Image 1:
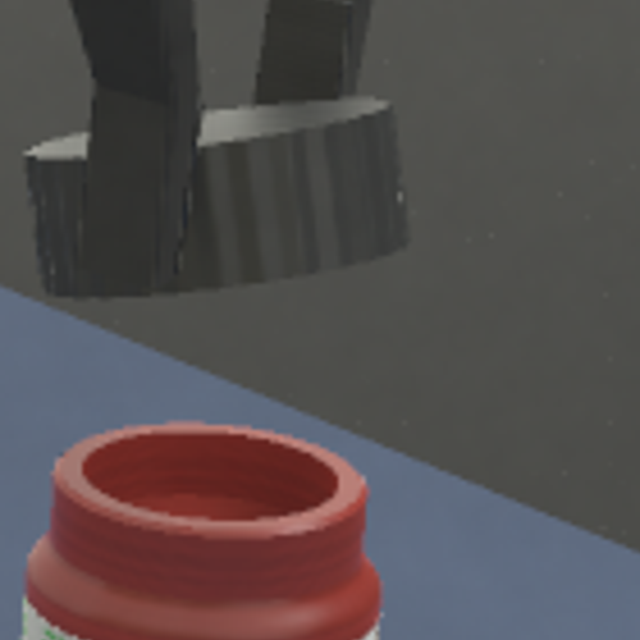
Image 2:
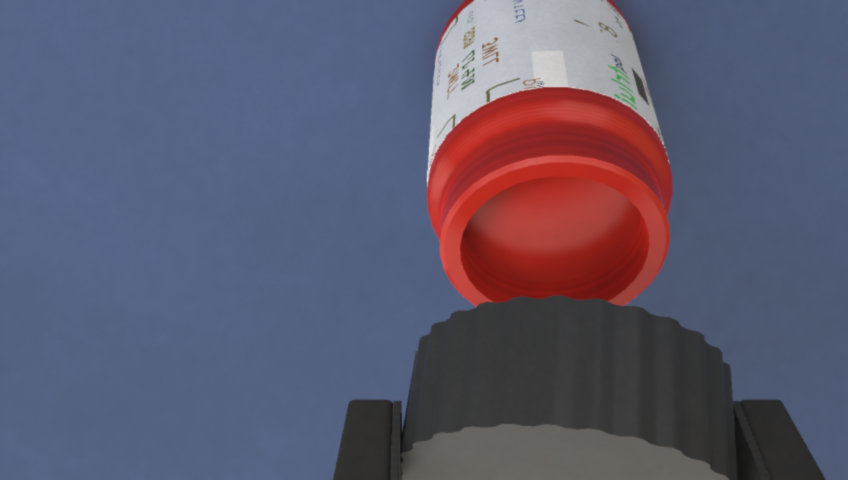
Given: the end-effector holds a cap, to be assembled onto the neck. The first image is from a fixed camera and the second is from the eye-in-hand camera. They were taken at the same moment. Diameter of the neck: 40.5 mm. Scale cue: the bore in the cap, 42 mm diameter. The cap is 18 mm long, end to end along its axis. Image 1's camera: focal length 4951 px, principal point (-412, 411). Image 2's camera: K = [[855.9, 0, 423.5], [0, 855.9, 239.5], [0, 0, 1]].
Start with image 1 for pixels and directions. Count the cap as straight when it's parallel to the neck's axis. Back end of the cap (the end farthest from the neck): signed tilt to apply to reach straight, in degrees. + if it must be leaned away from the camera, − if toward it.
-11°
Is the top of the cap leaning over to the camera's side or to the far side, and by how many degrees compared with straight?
To the far side, 11 degrees.
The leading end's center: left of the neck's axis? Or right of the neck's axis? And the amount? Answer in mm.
0 mm
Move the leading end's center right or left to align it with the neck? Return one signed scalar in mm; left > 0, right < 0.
0
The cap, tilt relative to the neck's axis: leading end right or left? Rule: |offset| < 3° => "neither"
right
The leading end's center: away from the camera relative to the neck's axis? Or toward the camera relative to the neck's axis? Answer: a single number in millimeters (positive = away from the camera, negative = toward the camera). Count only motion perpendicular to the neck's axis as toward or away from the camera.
0
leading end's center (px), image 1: (225, 266)
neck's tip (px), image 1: (210, 474)
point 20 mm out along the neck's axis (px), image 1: (220, 328)
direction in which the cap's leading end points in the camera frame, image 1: [0.14, 0.98, 0.13]
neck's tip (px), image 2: (553, 251)
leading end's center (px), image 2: (568, 375)
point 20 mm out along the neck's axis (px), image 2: (562, 335)
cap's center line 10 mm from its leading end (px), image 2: (564, 438)
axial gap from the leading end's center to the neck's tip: 28 mm
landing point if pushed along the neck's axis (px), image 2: (554, 250)
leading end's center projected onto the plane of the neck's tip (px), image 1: (211, 475)
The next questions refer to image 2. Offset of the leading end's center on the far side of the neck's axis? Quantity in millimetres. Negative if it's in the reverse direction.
0
